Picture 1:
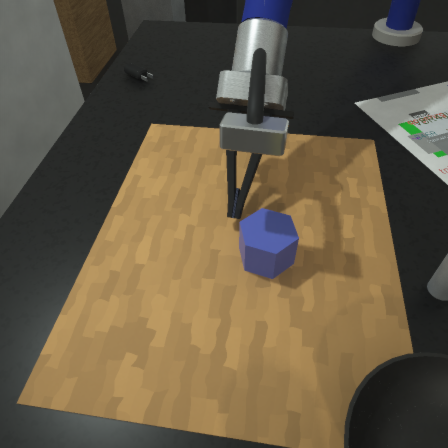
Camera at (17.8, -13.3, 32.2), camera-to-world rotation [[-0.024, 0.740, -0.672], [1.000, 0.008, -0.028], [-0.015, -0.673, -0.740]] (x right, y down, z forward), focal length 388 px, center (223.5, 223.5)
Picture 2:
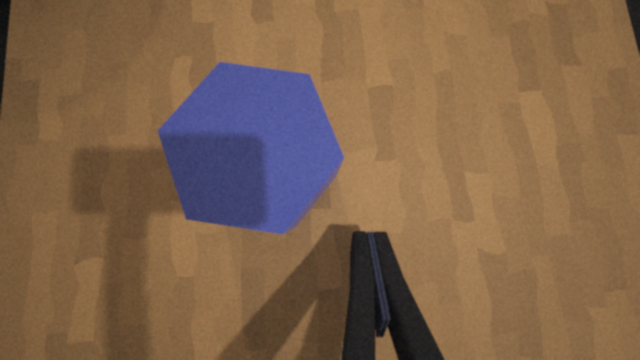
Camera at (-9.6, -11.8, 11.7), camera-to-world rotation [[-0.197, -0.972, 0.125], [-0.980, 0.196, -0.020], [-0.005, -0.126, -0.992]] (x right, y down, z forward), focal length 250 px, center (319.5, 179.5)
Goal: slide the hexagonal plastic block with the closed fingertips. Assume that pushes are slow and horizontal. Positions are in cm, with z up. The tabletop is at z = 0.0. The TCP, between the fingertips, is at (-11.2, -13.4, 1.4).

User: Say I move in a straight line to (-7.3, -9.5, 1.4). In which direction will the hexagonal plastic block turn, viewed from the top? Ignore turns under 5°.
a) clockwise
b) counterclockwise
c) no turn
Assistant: a
